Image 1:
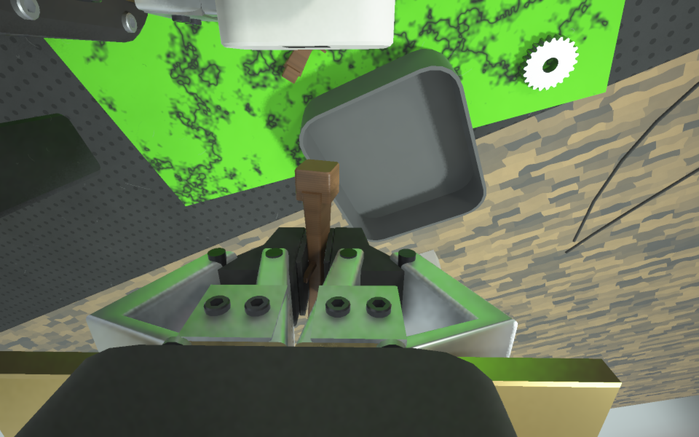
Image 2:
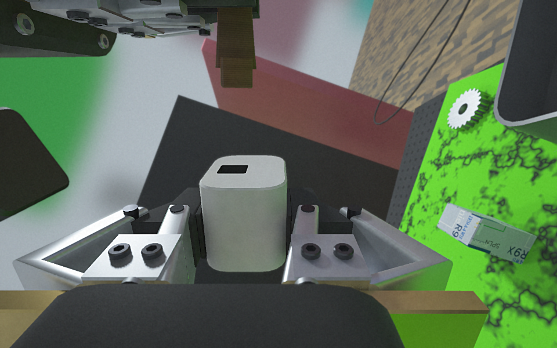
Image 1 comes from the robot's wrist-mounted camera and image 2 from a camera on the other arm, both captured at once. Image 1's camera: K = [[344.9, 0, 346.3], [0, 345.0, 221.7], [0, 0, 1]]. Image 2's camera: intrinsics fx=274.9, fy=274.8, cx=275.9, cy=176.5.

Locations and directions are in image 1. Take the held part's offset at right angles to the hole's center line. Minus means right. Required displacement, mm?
1.2 mm
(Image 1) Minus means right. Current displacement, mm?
-1.2 mm
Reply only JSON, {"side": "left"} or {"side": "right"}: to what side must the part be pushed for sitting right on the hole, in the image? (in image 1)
{"side": "left"}
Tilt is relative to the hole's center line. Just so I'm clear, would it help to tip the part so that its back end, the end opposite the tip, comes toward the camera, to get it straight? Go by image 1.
Yes
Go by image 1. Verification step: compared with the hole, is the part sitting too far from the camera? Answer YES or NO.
YES
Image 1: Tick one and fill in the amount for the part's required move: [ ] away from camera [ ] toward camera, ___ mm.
Toward camera, 2.4 mm
